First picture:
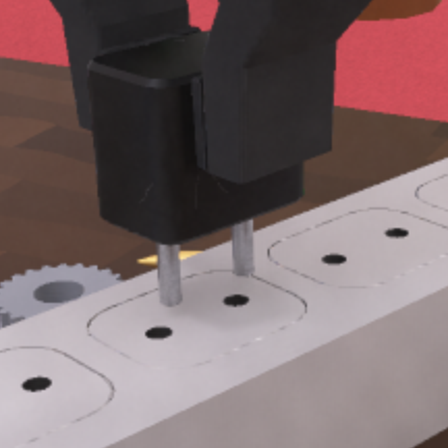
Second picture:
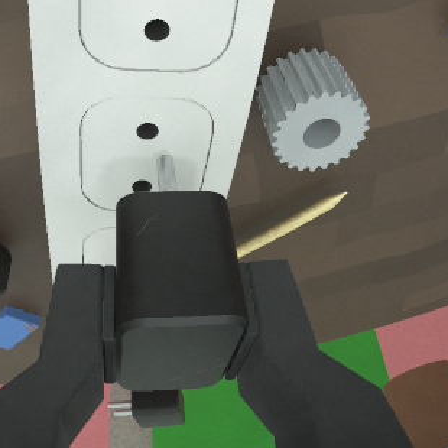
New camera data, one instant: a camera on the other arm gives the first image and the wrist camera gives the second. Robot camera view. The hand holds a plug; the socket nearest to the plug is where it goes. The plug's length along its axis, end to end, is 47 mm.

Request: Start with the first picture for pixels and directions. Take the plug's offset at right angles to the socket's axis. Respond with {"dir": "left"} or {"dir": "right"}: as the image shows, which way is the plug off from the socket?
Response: {"dir": "right"}
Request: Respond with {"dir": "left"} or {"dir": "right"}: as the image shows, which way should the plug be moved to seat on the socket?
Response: {"dir": "left"}
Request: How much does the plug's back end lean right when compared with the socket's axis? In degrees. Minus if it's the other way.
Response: 1
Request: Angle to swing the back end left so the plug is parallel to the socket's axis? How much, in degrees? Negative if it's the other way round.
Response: 1
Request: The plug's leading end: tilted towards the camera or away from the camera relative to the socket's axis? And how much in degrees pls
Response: towards, 1°
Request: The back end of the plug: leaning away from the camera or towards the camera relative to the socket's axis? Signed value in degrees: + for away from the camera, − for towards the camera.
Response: 1
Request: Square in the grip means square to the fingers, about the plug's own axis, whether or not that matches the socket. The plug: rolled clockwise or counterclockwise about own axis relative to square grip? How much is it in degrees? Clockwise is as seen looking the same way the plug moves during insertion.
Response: 0°
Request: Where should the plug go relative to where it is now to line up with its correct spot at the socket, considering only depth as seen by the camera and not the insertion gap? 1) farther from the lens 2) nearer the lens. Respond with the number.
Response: 2
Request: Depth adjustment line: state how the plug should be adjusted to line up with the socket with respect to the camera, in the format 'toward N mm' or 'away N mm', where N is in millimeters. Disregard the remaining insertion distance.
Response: toward 8 mm
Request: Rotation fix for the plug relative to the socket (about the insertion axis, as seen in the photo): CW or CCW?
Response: CW
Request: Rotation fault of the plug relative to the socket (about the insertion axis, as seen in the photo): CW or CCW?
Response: CCW
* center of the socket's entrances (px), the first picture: (198, 316)
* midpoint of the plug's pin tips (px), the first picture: (208, 288)
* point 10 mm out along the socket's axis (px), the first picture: (194, 269)
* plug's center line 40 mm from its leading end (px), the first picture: (198, 90)
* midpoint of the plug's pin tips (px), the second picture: (162, 185)
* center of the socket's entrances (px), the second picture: (144, 160)
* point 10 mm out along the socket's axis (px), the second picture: (146, 190)
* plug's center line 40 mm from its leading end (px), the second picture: (174, 330)
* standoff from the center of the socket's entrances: 2 mm
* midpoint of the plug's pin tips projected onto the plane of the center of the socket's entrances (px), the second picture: (161, 179)
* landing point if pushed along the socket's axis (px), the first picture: (208, 297)
